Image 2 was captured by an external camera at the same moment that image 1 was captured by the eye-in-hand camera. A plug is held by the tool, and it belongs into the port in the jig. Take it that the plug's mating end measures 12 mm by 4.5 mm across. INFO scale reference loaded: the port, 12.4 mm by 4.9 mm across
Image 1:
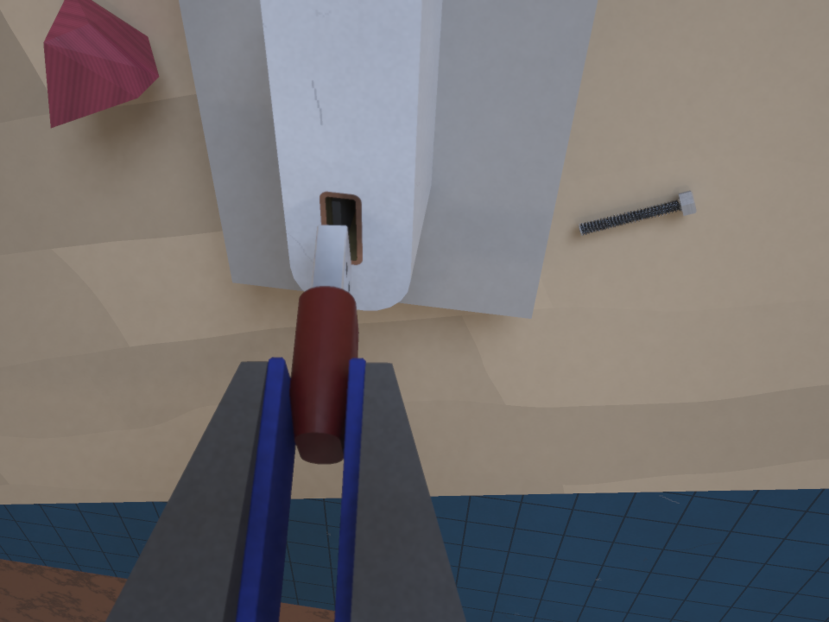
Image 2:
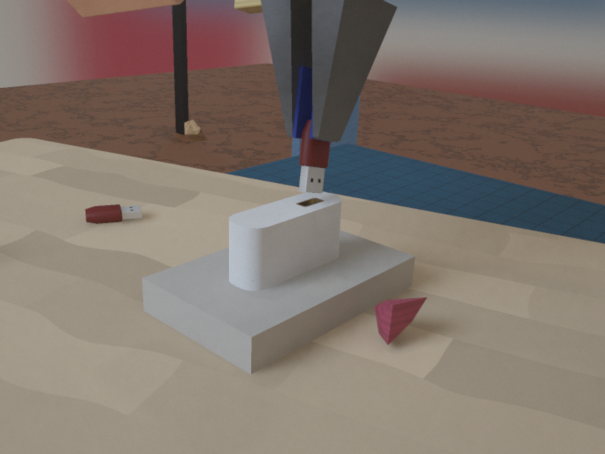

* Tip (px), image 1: (335, 248)
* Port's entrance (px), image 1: (341, 229)
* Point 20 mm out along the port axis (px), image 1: (311, 315)
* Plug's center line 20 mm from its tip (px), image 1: (326, 363)
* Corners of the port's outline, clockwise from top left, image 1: (324, 196), (355, 199), (357, 261), (328, 257)
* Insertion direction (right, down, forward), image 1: [0.14, -0.68, 0.72]
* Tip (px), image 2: (310, 192)
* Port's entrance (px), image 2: (310, 202)
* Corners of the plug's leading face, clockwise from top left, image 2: (298, 191), (315, 192), (322, 193), (305, 192)
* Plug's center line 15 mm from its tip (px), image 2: (314, 160)
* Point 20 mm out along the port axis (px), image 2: (312, 160)
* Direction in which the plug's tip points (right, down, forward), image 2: [-0.10, 0.99, 0.08]
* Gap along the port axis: 5 mm
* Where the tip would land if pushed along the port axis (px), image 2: (310, 202)
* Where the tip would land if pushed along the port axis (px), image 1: (341, 229)
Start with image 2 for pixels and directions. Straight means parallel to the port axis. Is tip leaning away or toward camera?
toward
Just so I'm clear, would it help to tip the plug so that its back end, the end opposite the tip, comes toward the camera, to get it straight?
Yes
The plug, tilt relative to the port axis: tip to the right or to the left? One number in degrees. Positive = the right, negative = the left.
-3
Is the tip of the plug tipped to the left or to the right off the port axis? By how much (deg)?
Left, 3°
